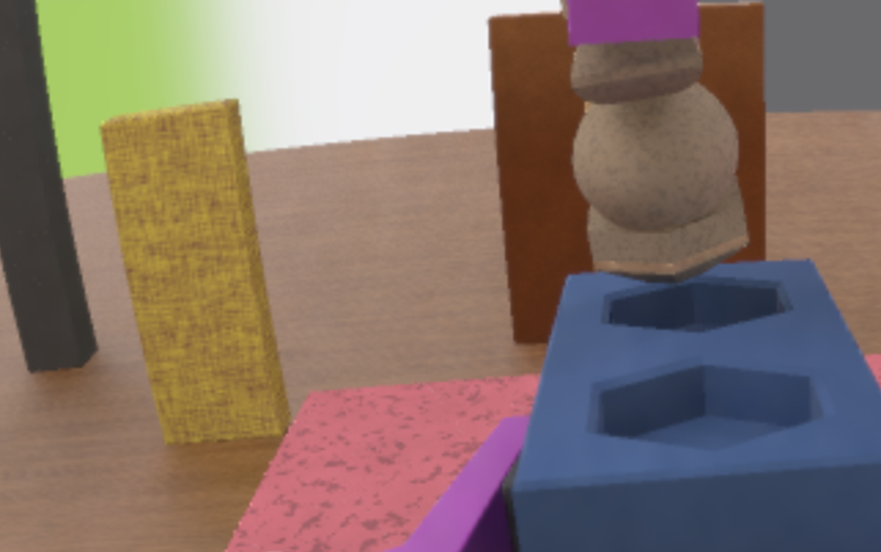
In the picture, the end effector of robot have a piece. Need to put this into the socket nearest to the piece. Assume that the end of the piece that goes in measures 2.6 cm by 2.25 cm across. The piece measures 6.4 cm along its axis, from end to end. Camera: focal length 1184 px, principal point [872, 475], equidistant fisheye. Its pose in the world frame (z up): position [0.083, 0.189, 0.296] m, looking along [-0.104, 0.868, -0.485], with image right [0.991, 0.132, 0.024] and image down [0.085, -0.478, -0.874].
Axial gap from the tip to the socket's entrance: 4.7 mm
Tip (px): [675, 270]

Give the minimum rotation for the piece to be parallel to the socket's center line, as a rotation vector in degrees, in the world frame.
[-10, 3, -1]
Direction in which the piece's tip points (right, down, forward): [0.09, 0.82, 0.56]
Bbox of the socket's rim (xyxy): [607, 277, 785, 329]

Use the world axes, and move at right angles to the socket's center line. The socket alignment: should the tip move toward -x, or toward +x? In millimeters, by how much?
+x, 3.0 mm
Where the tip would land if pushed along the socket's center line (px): [677, 299]
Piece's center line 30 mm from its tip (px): [643, 79]

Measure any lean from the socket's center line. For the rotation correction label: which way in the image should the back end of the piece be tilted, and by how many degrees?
Right, 6°
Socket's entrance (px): [695, 301]
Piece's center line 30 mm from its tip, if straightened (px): [666, 71]

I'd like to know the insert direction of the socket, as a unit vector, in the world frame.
[0.04, -0.08, -1.00]

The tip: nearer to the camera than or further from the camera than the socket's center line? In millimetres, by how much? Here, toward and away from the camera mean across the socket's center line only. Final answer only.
Further, 1.6 mm

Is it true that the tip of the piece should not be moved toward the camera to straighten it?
No

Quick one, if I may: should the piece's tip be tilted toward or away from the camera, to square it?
Toward
